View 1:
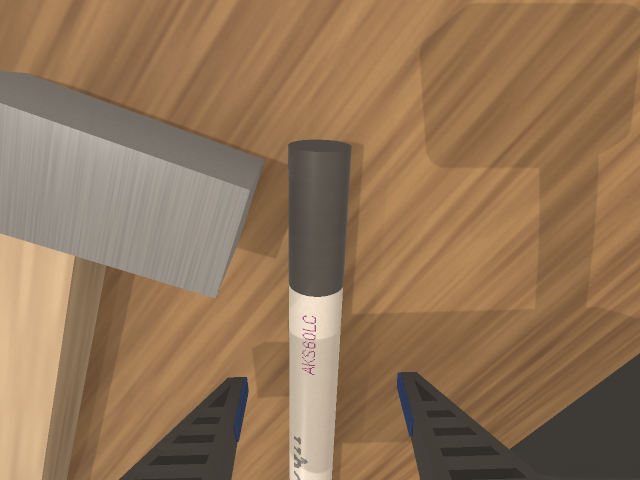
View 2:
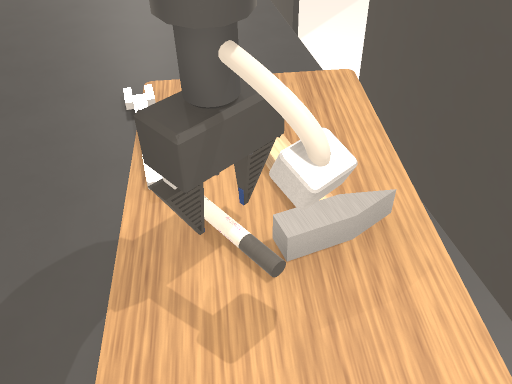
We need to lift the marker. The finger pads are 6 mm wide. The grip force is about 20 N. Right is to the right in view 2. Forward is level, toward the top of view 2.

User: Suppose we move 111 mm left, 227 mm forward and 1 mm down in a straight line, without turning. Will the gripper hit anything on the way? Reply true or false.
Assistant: false
